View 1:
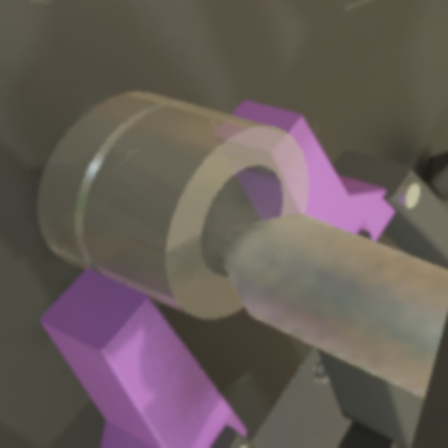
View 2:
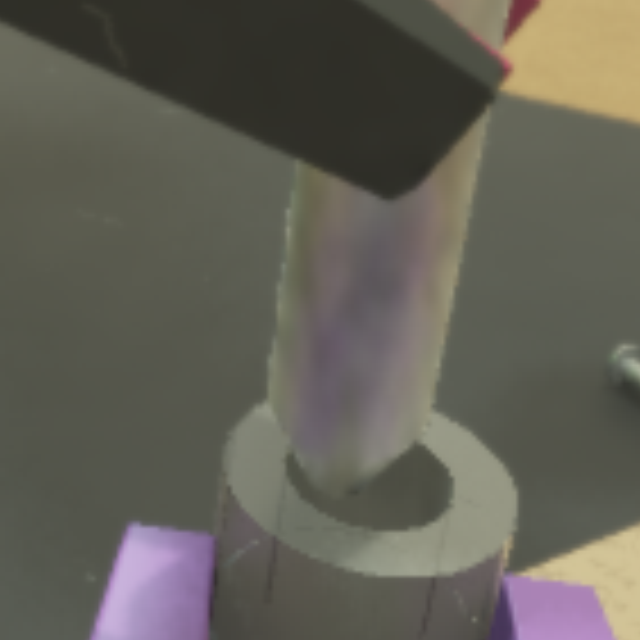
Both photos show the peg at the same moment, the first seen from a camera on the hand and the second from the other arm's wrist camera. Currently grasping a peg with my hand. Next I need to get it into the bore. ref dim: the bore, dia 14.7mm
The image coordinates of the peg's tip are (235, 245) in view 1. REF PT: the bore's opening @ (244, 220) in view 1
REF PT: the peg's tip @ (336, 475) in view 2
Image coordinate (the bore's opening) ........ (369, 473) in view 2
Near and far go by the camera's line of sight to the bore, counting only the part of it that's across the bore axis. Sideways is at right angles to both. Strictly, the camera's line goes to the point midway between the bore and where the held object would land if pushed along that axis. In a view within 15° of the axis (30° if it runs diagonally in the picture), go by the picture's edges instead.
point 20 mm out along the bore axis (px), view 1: (364, 261)
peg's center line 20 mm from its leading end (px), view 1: (357, 298)
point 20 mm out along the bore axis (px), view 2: (405, 270)
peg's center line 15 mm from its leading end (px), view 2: (358, 331)
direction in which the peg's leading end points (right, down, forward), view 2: [-0.06, 0.89, 0.45]
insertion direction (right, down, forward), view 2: [-0.09, 0.92, 0.39]
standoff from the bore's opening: 0.3 mm
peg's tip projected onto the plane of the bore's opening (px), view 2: (335, 479)
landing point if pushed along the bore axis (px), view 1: (233, 244)
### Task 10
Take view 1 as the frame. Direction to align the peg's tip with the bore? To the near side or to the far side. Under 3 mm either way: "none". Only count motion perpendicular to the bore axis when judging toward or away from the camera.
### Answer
none
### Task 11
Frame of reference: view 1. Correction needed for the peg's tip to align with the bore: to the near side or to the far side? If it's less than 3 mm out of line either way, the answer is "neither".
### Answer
neither
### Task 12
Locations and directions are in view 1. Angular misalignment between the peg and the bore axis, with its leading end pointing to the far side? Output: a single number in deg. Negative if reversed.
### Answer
-3
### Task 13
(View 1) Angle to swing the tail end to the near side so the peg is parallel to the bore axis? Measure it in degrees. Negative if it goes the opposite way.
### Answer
+3
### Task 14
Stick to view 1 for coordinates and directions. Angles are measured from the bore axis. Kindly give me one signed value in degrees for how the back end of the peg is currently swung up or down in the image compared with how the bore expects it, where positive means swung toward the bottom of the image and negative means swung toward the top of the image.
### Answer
+2°
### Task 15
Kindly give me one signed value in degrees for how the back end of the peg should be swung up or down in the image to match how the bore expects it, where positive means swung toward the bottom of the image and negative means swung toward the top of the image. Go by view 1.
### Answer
-2°
